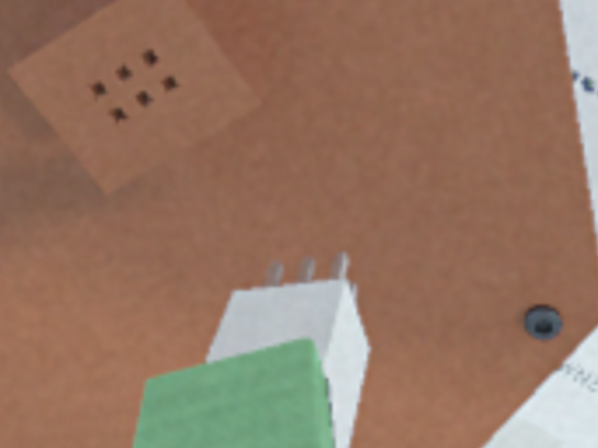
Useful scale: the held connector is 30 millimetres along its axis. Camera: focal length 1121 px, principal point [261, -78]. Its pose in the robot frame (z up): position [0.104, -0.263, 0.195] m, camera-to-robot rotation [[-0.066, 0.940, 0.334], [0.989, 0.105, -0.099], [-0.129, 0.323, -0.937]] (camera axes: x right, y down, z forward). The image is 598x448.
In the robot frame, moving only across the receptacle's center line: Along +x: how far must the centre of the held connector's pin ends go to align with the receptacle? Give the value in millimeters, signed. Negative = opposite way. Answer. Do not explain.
-15.0
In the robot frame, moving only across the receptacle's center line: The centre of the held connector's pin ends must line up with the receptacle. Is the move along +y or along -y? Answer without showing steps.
-y
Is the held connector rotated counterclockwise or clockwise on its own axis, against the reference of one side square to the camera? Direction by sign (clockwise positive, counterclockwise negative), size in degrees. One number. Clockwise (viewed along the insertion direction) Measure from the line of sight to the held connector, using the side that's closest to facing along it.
-30
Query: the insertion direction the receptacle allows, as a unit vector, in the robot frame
[0.00, 0.00, -1.00]
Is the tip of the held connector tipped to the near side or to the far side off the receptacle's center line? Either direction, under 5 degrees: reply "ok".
ok
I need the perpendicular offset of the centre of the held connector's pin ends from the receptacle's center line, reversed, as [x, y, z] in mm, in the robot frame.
[-15.0, -21.2, 0.0]
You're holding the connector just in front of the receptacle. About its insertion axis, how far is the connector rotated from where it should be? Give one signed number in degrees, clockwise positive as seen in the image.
+18°
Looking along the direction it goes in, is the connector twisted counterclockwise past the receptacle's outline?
No.
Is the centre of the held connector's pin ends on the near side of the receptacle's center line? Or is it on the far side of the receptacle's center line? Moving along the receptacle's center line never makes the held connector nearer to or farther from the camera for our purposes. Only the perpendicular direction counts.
Far side
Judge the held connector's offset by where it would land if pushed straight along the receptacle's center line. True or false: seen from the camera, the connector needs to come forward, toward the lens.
True
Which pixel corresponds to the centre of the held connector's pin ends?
[314, 275]
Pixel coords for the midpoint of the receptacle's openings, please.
[133, 87]
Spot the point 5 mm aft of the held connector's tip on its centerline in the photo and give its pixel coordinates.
[304, 307]
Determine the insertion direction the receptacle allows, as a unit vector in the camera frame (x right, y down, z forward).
[0.13, -0.32, 0.94]
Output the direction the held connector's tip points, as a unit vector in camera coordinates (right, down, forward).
[0.23, -0.32, 0.92]
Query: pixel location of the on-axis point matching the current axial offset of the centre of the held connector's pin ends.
[115, 121]
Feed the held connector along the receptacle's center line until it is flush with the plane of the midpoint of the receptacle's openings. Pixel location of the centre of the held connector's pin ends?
[319, 233]
